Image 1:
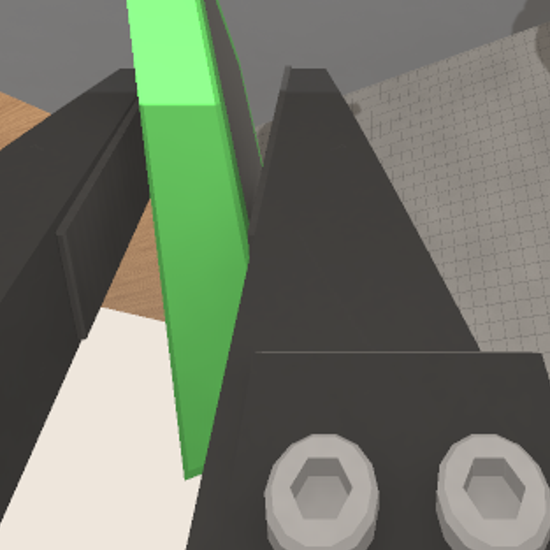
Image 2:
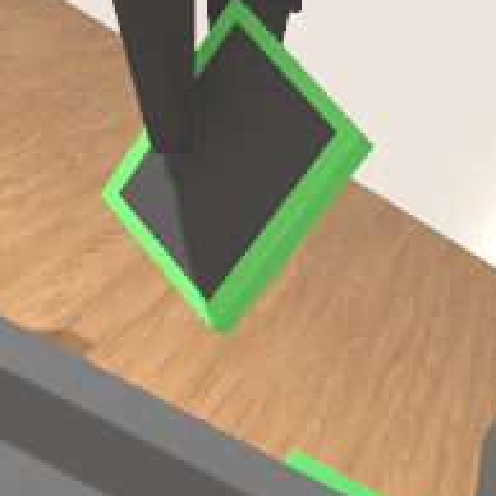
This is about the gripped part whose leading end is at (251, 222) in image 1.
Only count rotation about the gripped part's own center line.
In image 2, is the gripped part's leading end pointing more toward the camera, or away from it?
toward

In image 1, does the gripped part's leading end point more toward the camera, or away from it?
away

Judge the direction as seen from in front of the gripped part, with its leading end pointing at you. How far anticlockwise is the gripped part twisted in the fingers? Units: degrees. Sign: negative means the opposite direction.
-17
